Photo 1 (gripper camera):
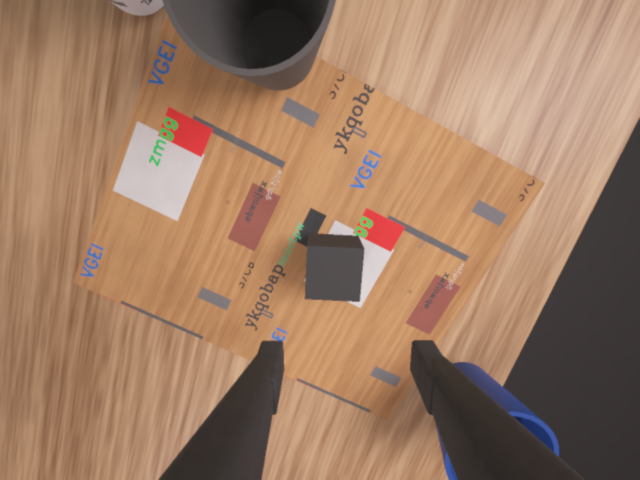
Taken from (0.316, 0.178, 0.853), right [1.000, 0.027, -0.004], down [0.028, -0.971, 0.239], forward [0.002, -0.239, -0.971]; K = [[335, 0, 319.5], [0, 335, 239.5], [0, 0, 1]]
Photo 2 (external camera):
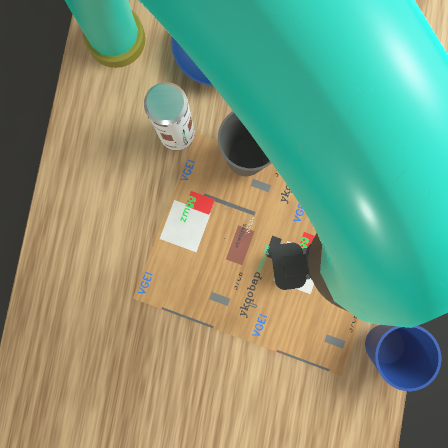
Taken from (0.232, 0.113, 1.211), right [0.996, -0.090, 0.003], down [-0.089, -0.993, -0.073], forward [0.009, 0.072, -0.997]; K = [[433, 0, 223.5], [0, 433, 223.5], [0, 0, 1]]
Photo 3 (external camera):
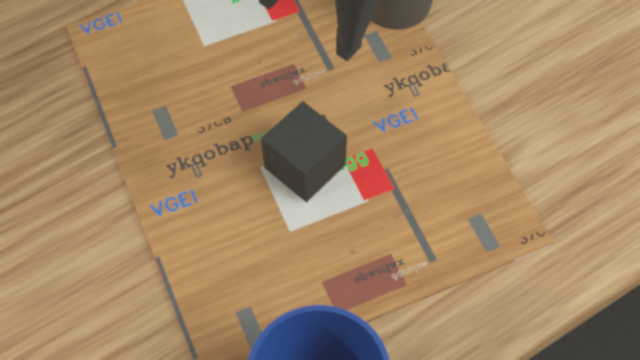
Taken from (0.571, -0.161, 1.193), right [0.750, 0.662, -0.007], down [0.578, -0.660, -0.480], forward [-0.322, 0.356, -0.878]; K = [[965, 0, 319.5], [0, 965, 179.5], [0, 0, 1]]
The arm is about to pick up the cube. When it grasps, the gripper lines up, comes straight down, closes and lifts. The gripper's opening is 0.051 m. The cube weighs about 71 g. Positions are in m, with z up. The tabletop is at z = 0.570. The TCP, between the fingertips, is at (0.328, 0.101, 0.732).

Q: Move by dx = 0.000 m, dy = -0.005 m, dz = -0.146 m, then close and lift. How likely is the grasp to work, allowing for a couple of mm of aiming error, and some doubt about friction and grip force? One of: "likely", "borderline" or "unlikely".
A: likely

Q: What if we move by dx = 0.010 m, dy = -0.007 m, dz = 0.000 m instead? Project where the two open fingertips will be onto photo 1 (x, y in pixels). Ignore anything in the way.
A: (308, 372) and (433, 371)

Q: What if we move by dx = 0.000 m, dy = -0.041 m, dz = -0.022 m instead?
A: (288, 403) and (391, 403)

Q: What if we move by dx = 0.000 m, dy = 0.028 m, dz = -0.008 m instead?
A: (286, 284) and (411, 283)

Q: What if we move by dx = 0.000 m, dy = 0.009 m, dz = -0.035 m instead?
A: (291, 299) and (394, 299)
